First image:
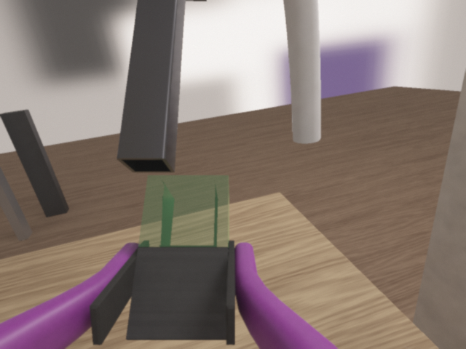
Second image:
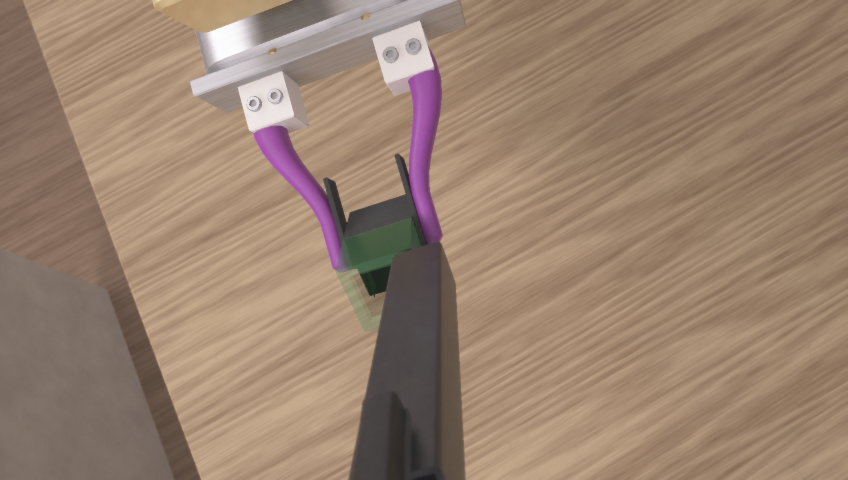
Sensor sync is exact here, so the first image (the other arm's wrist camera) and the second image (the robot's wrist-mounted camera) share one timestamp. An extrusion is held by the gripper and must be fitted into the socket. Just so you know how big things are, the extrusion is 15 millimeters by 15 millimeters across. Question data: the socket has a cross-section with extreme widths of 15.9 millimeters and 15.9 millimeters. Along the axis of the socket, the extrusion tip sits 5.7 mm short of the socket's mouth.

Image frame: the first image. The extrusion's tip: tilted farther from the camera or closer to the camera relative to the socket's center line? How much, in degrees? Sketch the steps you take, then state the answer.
Tip at (147, 166)
50 mm back along its center line: (159, 41)
If it were straight, that would be at (163, 53)
The difference has a component of 11.5 px closer to the camera
At about 2.05 px/mm, that's 11.5 / 2.05 = 5.6 mm
Its tail end leans asin(5.6 / 50) = 6° that way, so its tip points farther from the camera
Final answer: farther, 6°

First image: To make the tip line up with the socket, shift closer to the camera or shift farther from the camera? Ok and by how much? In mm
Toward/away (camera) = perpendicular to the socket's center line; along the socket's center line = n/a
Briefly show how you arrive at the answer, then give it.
The first image: tip at (147, 166), socket at (193, 189)
The second image: tip at (424, 271), socket at (386, 291)
Let g be the gap along the axis, d the offset away from the first image's camera, and s the offset to the right in the first image
s ≈ -15.6 mm
In the first image it looks 6.8 mm out along the axis: 0.94 g - 0.34 d - 0.03 s = 6.8
In the second image it looks -6.9 mm out along the axis: 0.54 g + 0.66 d + 0.53 s = -6.9
Solving: g = 5.8 mm, d = -2.7 mm
Final answer: farther, 2.7 mm

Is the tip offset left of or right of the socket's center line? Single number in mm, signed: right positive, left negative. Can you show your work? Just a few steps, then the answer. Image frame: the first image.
Tip at (147, 166), socket at (193, 189)
Gap along the axis ≈ 5.7 mm
Pushed straight in, it lands at (145, 182)
Its miss has a component of 48.3 px left
Scale that way ≈ 3.1 px/mm
Offset = 48.3 / 3.1 = 15.6 mm
Final answer: -15.6

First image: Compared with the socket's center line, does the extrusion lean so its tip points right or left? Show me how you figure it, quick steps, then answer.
Tip at (147, 166)
50 mm back along its center line: (159, 41)
If it were straight, that would be at (163, 53)
The difference has a component of 3.7 px left
At about 2.68 px/mm, that's 3.7 / 2.68 = 1.4 mm
Its tail end leans asin(1.4 / 50) = 2° that way, so its tip points right
Final answer: right
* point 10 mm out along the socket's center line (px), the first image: (195, 162)
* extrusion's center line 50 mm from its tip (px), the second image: (417, 367)
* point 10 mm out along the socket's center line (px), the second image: (385, 310)
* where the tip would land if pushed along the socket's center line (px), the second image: (424, 261)
